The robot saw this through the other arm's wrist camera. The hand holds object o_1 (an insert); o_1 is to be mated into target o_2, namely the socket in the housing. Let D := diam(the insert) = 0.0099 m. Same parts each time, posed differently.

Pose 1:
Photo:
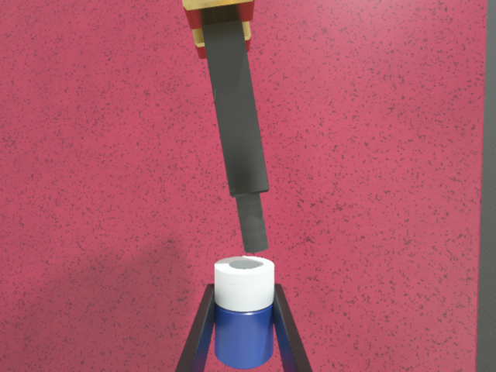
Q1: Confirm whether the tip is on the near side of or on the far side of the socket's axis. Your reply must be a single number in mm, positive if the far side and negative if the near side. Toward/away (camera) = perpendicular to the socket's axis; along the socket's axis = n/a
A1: -2
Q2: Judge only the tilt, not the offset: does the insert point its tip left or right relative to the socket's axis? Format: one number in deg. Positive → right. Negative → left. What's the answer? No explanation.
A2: 10
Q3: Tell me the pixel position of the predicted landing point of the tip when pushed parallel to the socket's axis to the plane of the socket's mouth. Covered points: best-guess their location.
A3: (256, 265)

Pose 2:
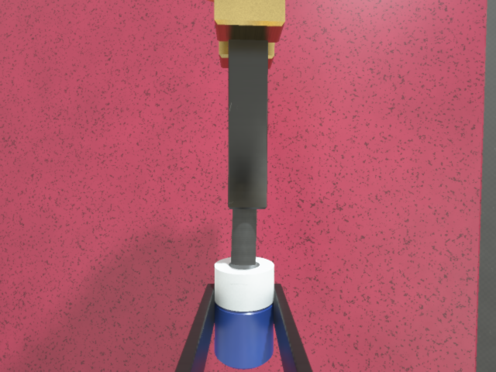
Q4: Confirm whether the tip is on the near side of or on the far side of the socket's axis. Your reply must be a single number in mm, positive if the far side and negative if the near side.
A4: -3
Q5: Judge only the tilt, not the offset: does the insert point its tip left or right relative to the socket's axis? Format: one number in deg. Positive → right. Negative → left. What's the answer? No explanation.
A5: -1
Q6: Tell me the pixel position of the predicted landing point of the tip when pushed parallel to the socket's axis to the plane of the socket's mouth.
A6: (243, 267)

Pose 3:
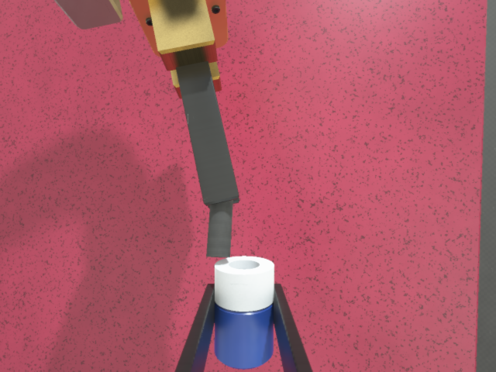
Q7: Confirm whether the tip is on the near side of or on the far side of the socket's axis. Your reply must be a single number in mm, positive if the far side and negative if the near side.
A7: 2
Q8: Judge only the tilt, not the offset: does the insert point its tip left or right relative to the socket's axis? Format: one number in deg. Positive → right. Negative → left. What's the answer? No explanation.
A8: -3
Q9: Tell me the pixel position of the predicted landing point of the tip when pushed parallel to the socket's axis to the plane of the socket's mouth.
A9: (218, 263)

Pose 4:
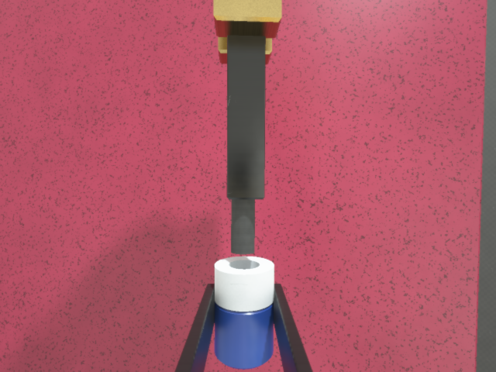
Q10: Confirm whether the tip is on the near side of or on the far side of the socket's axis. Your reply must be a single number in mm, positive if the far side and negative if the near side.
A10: 2
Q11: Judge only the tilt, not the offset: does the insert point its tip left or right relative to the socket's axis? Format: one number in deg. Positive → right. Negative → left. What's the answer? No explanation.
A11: 0
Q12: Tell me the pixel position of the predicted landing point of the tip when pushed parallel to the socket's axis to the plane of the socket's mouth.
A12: (242, 262)

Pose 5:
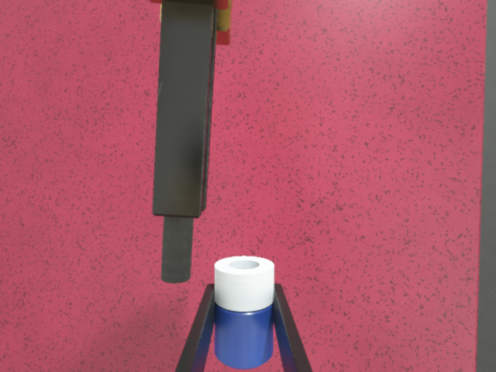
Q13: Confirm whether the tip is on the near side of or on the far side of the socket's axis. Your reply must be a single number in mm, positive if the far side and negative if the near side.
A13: -15
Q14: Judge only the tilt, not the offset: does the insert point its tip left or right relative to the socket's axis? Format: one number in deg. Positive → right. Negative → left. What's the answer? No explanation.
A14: -3
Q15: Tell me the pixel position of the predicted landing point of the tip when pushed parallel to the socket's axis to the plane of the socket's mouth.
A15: (175, 280)

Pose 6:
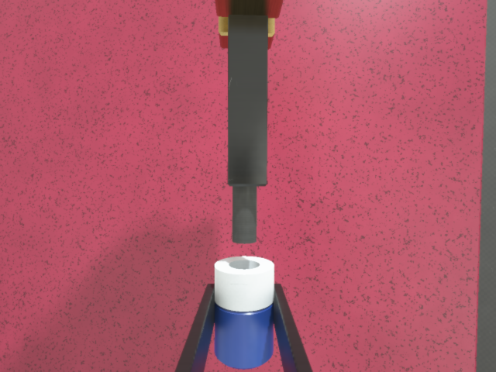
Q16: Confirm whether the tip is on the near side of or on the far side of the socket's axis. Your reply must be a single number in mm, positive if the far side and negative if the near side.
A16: 0
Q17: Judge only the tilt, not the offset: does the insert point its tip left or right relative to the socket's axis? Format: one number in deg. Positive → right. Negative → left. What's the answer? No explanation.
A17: 0
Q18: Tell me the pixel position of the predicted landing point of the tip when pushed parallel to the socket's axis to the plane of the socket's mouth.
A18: (244, 264)

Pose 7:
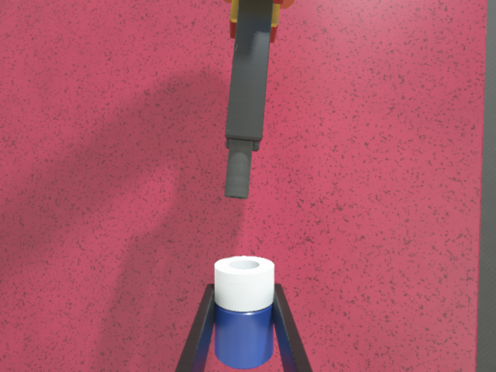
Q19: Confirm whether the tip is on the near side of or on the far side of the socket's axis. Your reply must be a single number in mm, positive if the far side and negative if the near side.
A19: 1
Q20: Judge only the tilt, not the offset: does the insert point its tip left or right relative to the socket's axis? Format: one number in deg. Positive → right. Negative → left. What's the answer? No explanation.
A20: -5
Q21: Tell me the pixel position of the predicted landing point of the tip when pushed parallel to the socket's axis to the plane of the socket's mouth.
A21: (235, 263)

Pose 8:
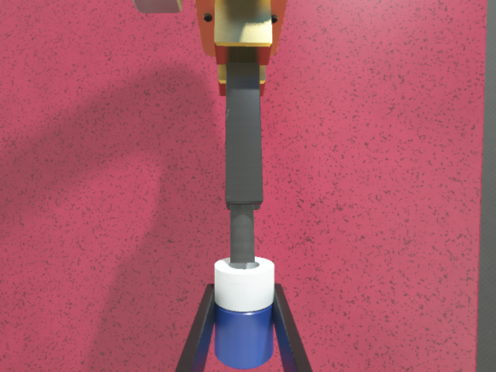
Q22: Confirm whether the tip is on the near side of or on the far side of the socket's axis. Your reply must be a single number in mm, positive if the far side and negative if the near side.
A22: -2
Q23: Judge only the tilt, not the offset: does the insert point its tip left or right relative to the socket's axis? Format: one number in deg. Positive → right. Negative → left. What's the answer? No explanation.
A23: 1
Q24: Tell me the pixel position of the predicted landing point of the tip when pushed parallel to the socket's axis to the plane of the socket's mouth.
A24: (242, 266)
